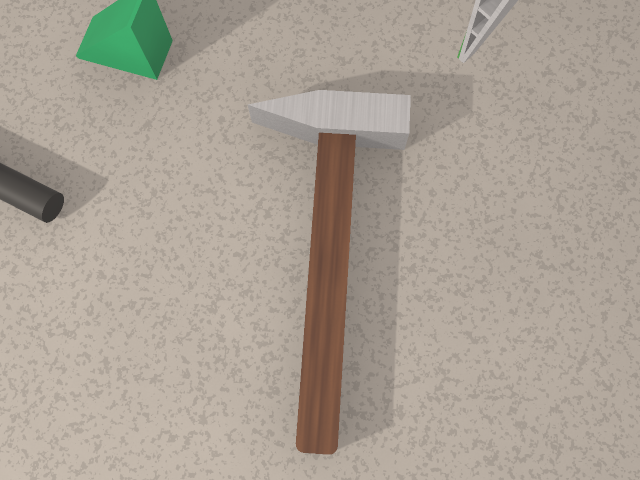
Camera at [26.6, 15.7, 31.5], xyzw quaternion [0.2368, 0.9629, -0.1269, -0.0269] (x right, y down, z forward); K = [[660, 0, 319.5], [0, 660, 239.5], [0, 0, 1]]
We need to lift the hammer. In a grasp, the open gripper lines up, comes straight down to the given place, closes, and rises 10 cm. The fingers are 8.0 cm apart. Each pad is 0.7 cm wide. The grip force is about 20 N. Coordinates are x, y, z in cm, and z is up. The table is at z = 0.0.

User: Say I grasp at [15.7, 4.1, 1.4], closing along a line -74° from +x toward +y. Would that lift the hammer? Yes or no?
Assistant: No
